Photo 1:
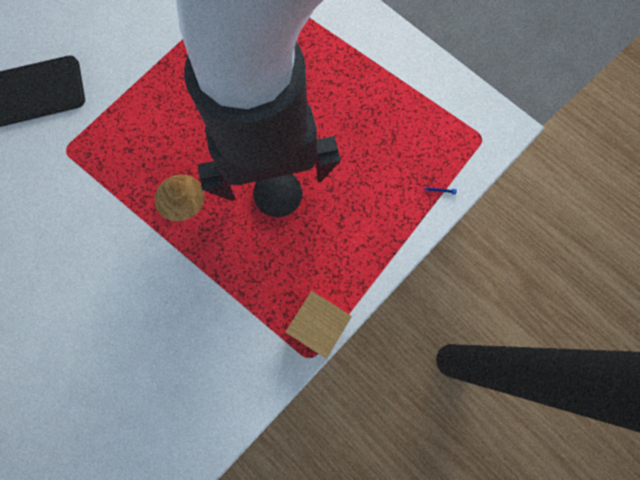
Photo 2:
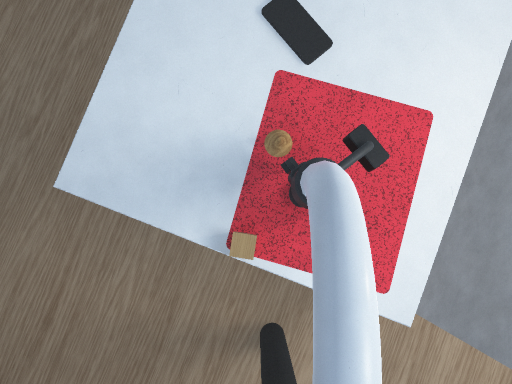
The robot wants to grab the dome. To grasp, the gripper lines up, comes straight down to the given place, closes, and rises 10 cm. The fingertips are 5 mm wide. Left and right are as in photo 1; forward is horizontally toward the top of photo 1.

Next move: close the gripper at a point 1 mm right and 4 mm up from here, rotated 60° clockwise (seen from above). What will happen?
It slips out of the fingers as they lift.
